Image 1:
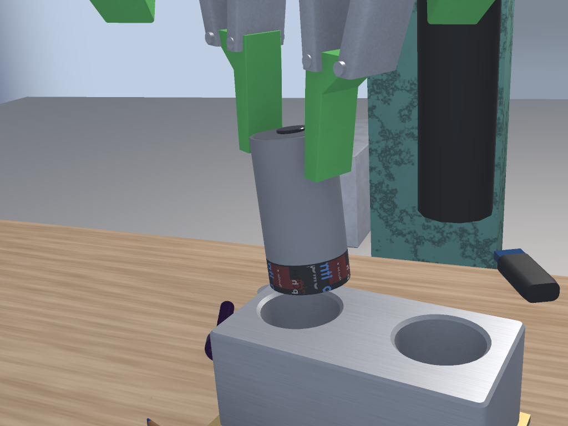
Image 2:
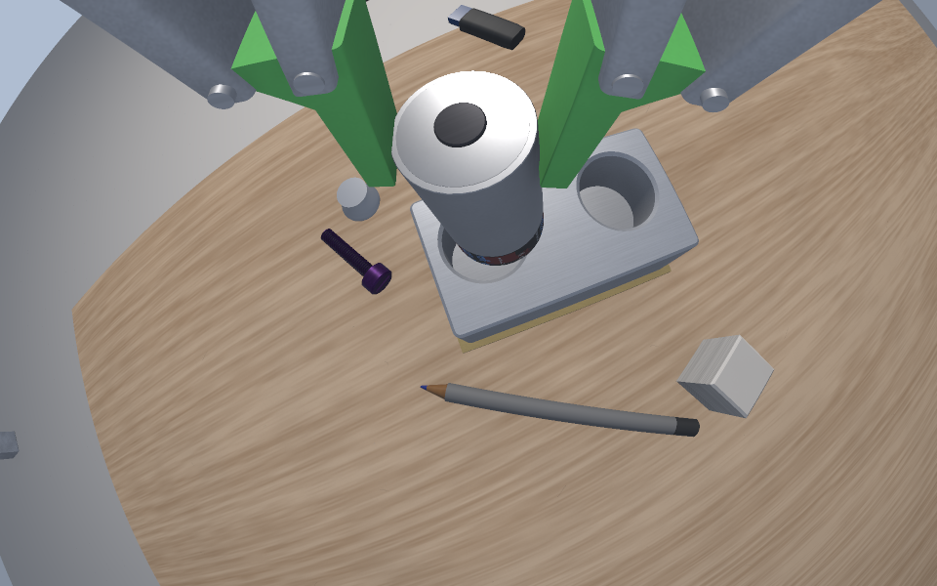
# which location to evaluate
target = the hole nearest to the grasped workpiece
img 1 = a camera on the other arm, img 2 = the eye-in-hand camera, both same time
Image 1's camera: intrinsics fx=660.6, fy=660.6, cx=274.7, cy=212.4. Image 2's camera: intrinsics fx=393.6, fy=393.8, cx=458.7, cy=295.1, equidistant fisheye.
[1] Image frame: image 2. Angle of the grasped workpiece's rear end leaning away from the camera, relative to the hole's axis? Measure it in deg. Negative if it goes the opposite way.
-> 1
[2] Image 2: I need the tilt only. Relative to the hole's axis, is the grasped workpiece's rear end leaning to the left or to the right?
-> left
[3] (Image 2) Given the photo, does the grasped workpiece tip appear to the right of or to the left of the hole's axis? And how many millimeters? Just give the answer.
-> 5.8 mm right
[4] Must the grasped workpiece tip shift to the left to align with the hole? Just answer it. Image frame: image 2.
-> yes
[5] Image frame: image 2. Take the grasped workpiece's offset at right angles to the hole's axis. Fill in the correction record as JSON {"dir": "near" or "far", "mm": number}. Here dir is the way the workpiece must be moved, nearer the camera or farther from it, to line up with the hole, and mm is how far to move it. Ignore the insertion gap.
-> {"dir": "near", "mm": 1.1}
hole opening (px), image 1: (299, 306)
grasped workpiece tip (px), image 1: (310, 279)
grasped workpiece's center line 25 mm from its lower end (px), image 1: (302, 221)
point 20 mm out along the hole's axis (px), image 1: (297, 263)
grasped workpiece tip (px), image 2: (497, 221)
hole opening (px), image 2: (483, 237)
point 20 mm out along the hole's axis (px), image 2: (480, 220)
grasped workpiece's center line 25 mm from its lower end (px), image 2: (486, 192)
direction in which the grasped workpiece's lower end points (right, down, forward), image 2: [0.22, 0.16, 0.96]
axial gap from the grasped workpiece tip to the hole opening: 13.9 mm
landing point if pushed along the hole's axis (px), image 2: (498, 233)
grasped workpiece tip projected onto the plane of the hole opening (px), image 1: (311, 310)
